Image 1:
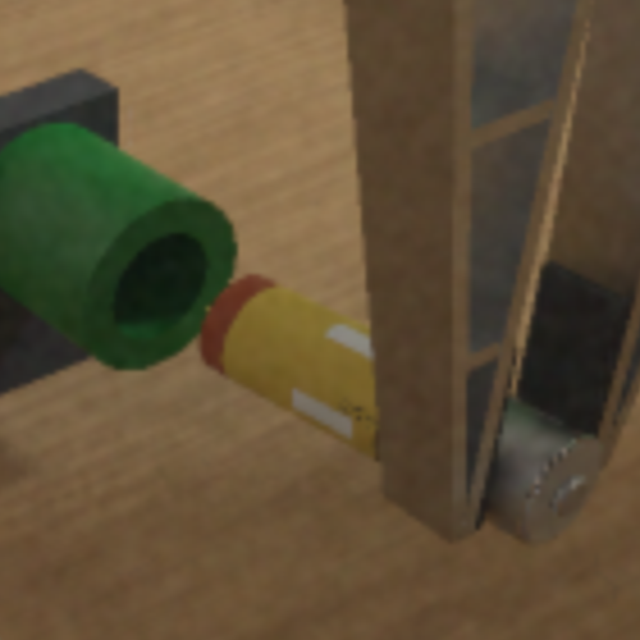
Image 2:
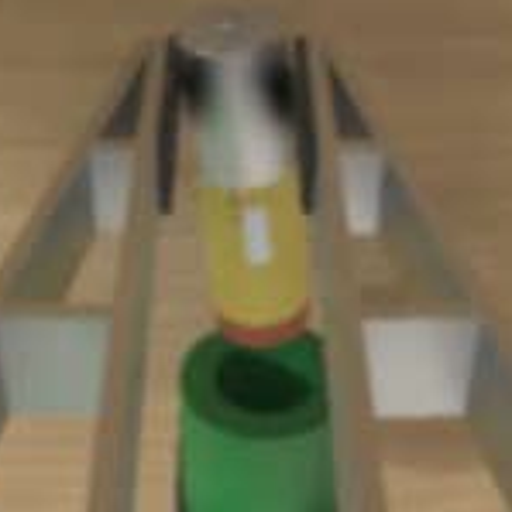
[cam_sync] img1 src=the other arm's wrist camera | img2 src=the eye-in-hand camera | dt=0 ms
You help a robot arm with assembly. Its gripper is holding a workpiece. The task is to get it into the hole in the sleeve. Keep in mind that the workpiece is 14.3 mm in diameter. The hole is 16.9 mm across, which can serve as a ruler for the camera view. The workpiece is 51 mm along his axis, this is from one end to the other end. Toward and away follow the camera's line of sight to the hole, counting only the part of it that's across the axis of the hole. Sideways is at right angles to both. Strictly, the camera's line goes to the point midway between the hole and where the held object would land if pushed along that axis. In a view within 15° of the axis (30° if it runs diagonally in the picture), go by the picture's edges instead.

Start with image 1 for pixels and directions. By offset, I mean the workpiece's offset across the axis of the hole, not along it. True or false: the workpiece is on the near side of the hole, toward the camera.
True

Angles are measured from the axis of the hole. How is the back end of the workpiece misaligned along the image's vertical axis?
Tilted up

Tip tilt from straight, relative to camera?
3° toward the camera.
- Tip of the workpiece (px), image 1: (235, 321)
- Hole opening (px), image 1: (160, 286)
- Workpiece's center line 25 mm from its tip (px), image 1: (385, 399)
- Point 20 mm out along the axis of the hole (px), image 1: (255, 349)
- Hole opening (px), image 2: (264, 376)
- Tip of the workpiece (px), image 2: (263, 314)
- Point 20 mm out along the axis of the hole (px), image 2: (267, 283)
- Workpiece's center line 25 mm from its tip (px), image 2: (248, 183)
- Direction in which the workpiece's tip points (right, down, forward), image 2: [0.08, 0.86, 0.51]
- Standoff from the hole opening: 15.3 mm
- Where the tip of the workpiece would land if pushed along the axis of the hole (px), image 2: (262, 384)
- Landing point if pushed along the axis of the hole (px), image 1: (163, 274)
